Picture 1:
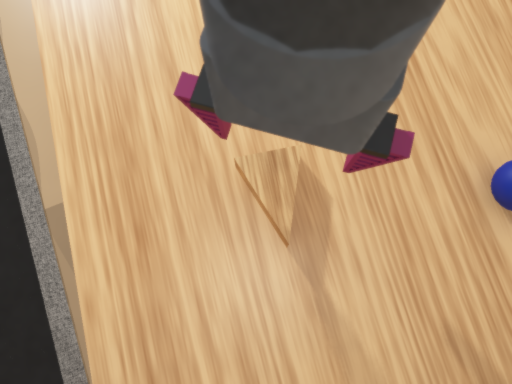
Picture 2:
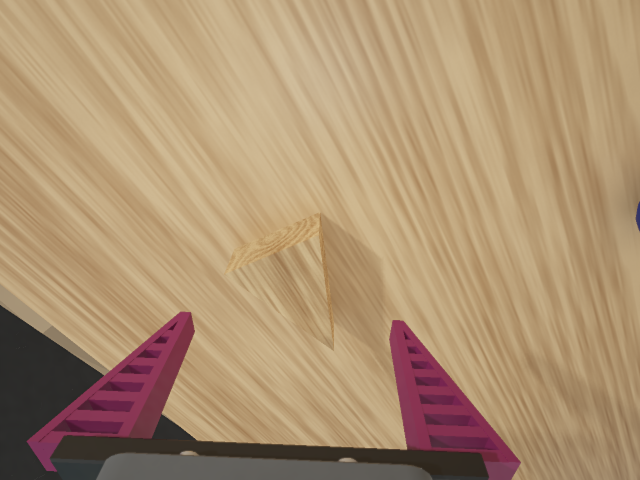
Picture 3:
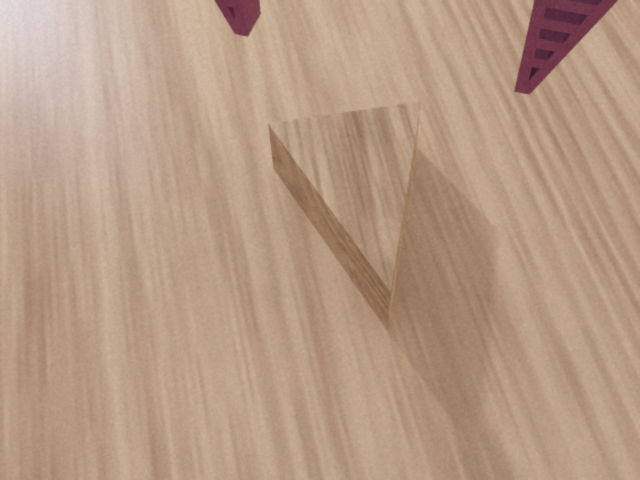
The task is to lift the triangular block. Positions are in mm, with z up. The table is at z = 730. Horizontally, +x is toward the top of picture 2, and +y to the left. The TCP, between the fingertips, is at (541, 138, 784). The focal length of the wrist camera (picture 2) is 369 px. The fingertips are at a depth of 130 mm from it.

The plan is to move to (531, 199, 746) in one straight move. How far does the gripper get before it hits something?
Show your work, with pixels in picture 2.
Path of the gripper's tip: (291, 325) to (170, 279)
Height above the table: 54 mm to 16 mm
After 63 mm, a finger hits the triangular block at (259, 278).
Answer: About 63 mm
